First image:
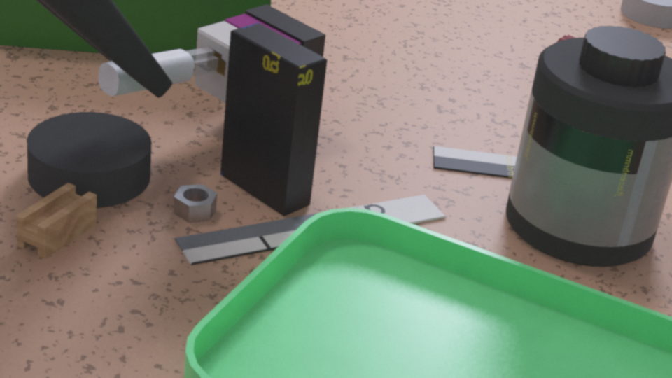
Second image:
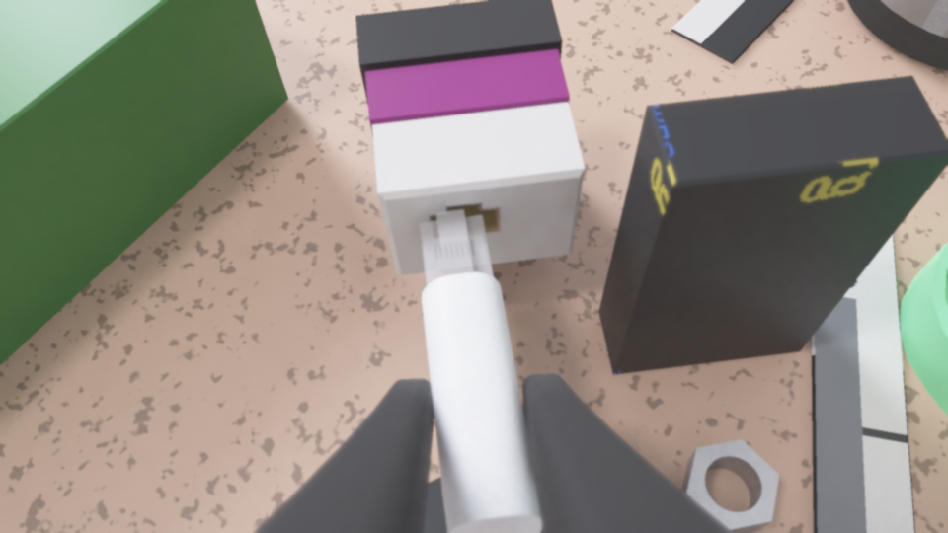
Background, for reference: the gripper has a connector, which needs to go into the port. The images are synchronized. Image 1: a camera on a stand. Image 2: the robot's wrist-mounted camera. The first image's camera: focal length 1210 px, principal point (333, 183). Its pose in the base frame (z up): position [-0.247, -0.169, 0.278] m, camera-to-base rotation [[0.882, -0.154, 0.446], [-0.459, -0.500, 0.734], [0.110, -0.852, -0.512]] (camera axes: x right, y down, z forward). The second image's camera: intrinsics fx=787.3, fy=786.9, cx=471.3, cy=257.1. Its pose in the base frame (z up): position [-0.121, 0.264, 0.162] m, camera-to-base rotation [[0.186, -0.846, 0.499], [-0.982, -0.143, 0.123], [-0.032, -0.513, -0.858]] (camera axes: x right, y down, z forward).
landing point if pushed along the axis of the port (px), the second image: (450, 221)
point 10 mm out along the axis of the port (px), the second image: (472, 268)
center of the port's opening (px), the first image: (216, 64)
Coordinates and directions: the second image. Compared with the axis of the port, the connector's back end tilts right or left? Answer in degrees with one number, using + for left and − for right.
0
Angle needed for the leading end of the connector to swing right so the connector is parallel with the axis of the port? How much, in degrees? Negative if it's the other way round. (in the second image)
0
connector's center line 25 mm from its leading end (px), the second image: (468, 344)
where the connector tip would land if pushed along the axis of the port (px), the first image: (212, 59)
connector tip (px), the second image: (451, 229)
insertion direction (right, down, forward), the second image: [-0.13, -0.85, 0.51]
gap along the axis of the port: 0.0017 m
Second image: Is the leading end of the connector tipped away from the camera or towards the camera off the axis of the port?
away
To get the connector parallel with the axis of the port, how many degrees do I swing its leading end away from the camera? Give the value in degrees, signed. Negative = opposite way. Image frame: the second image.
-6
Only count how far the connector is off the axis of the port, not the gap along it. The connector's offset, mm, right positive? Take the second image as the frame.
-2.7 mm
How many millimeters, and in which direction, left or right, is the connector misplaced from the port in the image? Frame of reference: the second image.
2.7 mm, left
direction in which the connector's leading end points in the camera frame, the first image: [0.68, -0.21, 0.70]
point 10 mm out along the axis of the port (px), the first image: (199, 69)
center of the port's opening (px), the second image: (465, 223)
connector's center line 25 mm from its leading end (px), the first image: (166, 68)
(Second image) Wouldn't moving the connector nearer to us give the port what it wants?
No
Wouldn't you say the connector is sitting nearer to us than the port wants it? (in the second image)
Yes
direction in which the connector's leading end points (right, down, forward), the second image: [-0.13, -0.79, 0.60]
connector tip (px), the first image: (209, 60)
